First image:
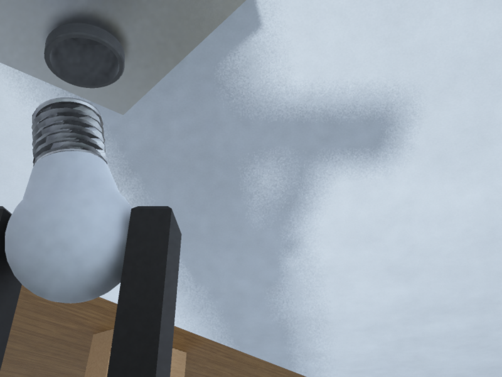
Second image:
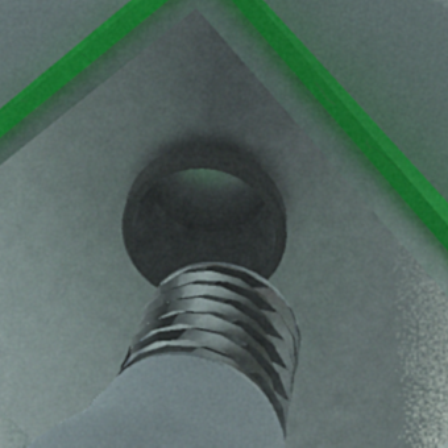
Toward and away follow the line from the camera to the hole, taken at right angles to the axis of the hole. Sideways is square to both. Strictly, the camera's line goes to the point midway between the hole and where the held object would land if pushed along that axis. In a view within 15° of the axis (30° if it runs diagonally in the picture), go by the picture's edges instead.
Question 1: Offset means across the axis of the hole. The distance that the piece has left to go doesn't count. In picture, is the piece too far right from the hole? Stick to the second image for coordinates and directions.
Yes
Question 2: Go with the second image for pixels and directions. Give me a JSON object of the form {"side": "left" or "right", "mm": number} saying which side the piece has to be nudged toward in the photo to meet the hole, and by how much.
{"side": "left", "mm": 3.2}
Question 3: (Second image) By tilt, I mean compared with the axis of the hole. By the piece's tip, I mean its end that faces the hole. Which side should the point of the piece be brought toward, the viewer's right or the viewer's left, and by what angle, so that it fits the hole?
The viewer's left, 8°
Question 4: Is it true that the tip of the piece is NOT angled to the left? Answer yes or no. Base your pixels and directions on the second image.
yes
